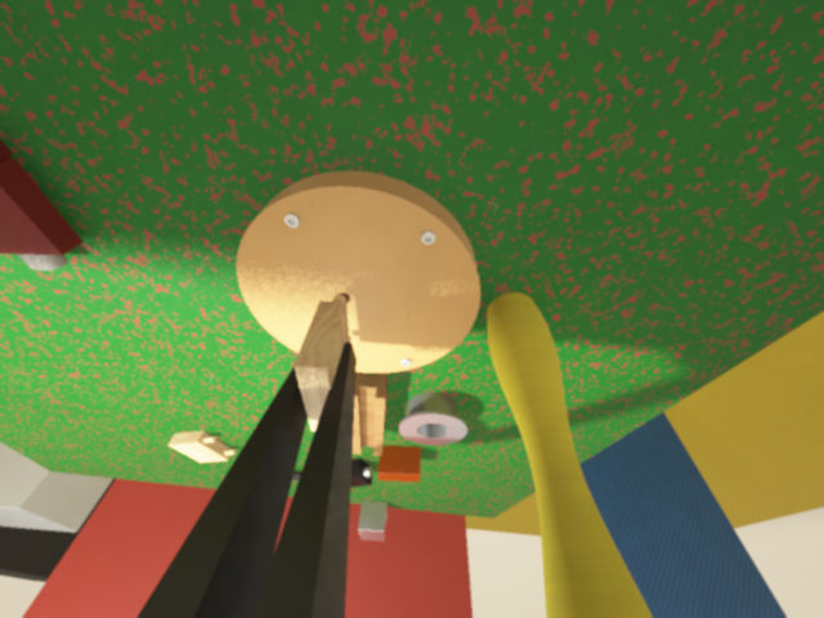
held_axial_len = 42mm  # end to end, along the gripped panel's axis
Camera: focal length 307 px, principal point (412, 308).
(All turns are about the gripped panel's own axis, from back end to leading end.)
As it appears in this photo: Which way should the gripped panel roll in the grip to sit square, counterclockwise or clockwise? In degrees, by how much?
counterclockwise, 7.9°

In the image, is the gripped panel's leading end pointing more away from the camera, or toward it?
away
